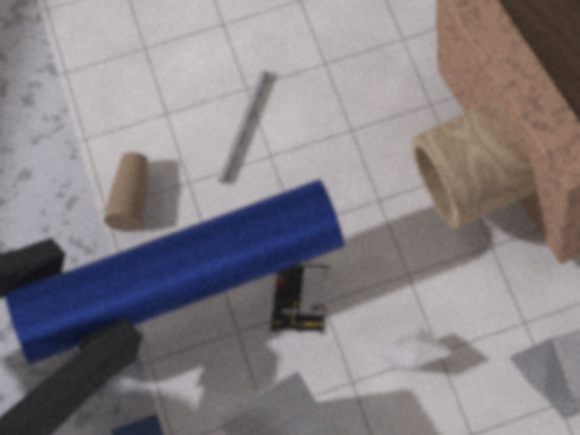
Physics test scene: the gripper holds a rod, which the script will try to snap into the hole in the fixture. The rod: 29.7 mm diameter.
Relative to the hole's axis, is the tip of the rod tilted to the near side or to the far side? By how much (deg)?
2° to the near side

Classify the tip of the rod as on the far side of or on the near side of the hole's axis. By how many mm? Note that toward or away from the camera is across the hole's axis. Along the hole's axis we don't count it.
Hard to tell from this view: probably between 8.0 mm to the near side and 9.0 mm to the far side. A closer look or another angle would help.

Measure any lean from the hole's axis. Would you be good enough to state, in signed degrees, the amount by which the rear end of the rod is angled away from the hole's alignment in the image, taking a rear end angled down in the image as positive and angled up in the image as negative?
-5°

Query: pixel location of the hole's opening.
(434, 183)

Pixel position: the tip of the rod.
(331, 212)

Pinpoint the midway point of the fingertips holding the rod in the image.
(92, 298)

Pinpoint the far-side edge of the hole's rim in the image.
(426, 186)

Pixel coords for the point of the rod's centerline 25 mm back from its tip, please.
(273, 234)

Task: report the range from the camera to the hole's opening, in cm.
67.1 cm

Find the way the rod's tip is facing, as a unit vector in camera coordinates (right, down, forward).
[0.93, -0.33, 0.18]

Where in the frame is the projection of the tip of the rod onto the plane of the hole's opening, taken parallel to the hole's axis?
(425, 168)

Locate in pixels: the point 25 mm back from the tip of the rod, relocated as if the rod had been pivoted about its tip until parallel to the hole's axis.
(275, 239)

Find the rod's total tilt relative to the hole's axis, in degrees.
5
